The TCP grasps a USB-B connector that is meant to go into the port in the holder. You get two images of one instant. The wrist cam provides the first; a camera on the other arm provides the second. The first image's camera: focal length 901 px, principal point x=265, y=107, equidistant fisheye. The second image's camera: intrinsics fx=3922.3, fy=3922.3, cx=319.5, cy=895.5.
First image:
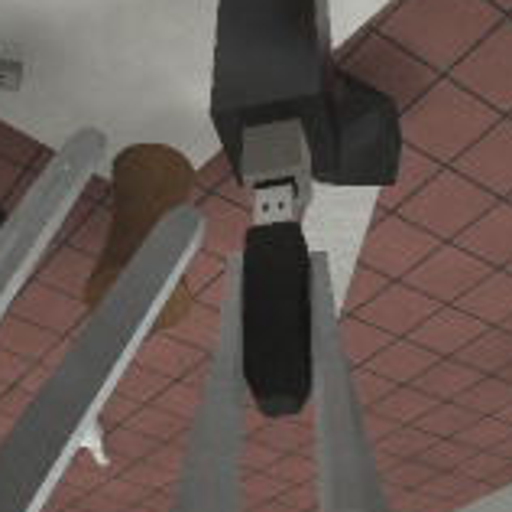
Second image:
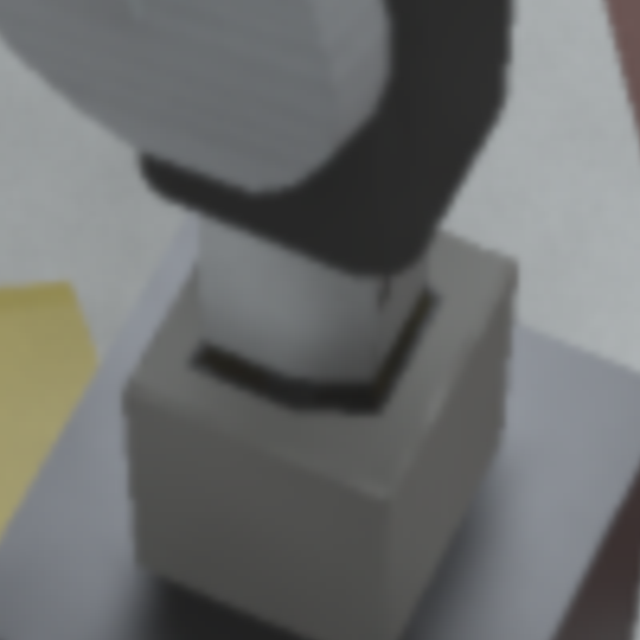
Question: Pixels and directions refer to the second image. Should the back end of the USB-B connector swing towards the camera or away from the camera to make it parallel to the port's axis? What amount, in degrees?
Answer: 0°
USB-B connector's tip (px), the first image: x=277, y=197
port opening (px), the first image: x=277, y=191
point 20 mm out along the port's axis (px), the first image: x=278, y=263
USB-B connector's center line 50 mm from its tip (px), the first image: x=278, y=398
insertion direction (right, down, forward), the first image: [0.01, -0.67, 0.74]
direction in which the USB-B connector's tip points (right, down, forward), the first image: [0.00, -0.67, 0.74]
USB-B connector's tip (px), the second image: x=321, y=301
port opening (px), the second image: x=322, y=320
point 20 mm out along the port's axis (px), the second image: x=325, y=34
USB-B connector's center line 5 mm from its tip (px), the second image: x=321, y=234
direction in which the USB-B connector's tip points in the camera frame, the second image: [-0.01, 0.41, 0.91]
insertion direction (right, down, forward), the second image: [-0.01, 0.41, 0.91]
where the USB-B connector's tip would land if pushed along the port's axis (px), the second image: x=320, y=323
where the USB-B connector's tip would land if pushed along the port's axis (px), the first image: x=277, y=191
